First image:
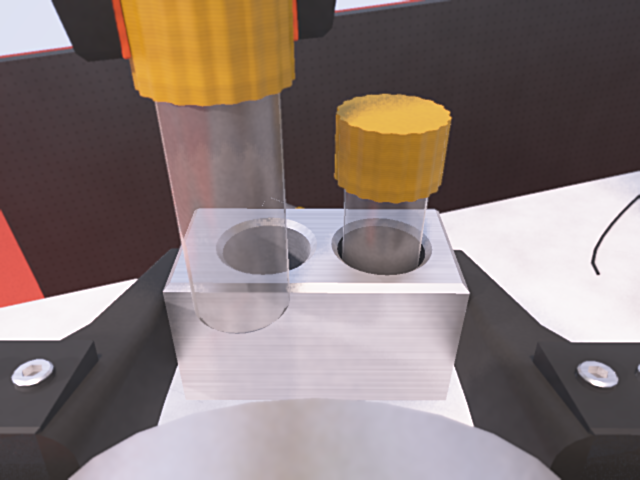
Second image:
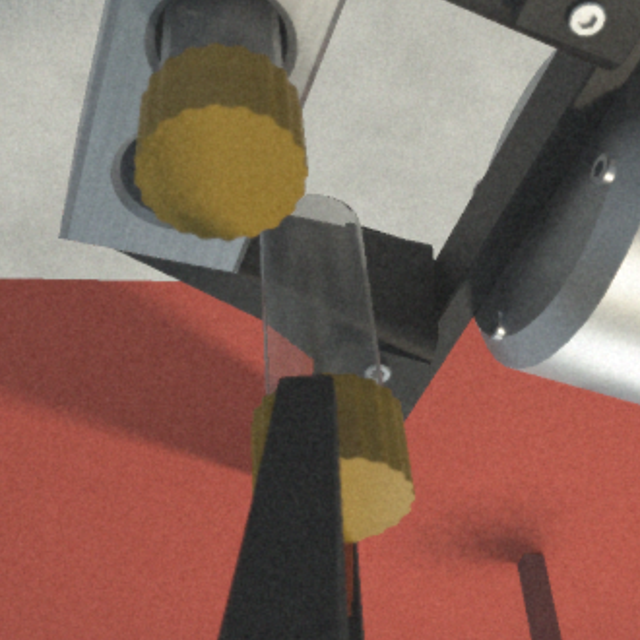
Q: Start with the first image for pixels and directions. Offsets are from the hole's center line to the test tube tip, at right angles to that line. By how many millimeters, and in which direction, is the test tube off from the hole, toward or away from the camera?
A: 21 mm toward the camera
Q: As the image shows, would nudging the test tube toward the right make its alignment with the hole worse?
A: No
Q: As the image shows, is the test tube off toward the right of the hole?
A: No
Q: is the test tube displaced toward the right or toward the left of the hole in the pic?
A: toward the left
